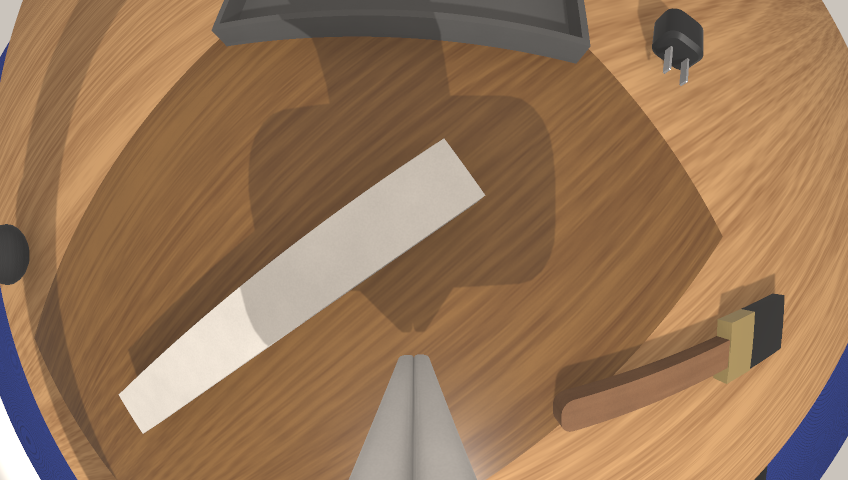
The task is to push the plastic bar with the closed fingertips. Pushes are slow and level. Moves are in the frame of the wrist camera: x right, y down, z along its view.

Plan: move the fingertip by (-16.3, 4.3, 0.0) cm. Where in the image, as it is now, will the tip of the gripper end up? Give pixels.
(139, 397)

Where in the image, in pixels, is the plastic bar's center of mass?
(250, 322)

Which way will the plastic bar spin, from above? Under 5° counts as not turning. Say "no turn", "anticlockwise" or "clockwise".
clockwise

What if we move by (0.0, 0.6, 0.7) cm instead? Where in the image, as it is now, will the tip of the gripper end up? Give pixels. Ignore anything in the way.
(414, 366)

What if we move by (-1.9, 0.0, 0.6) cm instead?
(369, 354)
